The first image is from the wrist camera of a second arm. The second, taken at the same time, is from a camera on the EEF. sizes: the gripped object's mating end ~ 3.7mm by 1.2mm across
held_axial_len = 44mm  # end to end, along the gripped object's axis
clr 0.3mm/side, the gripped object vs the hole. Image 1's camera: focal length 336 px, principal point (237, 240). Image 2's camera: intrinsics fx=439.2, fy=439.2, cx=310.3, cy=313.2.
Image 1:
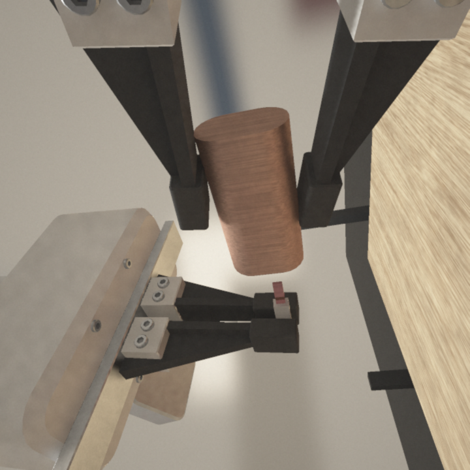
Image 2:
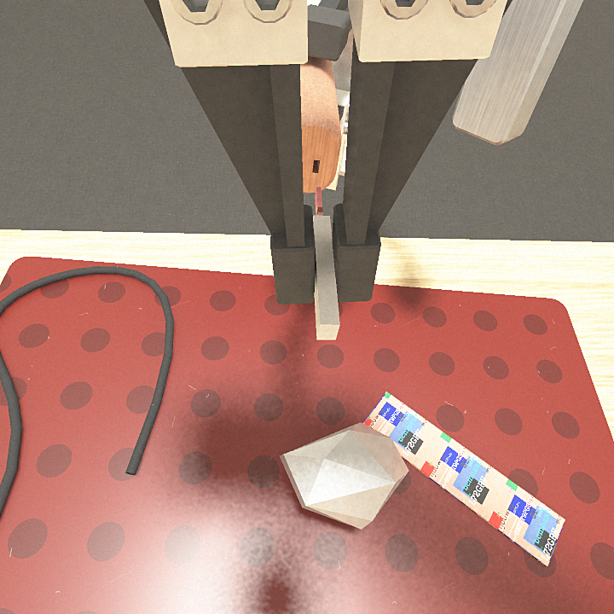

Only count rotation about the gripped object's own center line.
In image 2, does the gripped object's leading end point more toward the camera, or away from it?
Away
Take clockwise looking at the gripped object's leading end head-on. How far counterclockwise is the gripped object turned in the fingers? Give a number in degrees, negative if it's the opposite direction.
+6
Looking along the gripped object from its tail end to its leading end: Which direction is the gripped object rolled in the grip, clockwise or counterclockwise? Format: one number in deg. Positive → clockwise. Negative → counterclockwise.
+6
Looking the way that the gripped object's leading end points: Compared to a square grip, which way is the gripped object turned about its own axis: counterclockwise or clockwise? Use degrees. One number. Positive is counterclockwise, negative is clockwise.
-6
